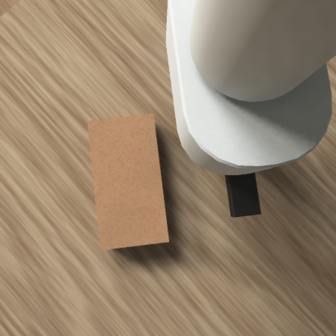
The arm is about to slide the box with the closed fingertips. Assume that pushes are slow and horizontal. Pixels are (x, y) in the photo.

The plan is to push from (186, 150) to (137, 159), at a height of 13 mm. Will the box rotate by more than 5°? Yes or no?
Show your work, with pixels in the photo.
In the photo, it goes mostly left.
The center of mass is at (129, 181).
The push's line passes above the center of mass.
Pushing left, above the center of mass, turns it counterclockwise.
Answer: Yes
